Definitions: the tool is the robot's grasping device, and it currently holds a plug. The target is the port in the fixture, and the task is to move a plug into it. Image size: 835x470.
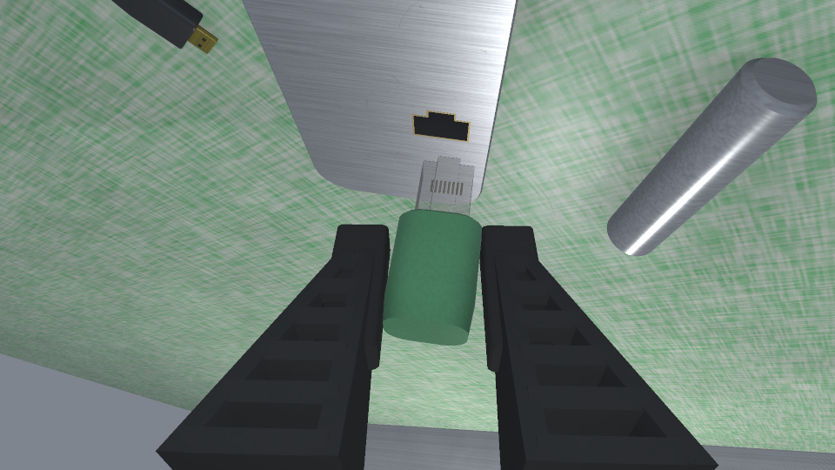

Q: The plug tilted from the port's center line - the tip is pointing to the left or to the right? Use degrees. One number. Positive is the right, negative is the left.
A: -1
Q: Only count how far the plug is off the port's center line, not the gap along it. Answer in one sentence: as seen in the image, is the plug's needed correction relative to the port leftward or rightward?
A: Its needed correction is leftward.
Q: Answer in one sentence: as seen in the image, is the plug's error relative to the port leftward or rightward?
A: Its error is rightward.
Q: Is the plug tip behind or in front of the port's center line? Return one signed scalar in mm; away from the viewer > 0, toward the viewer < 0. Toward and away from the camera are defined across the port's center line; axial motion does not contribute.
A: 5.0
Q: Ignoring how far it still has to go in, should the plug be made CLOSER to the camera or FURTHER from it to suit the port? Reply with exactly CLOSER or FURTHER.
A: CLOSER
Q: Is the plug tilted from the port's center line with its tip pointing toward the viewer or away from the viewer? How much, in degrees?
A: 7° away
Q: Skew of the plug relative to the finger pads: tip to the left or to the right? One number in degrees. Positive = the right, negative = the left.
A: 7
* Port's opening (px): [440, 128]
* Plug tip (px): [448, 171]
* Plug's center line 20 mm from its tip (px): [437, 247]
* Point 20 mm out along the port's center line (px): [425, 207]
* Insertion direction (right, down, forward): [0.18, -0.92, 0.36]
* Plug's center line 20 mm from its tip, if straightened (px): [434, 252]
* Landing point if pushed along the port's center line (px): [453, 142]
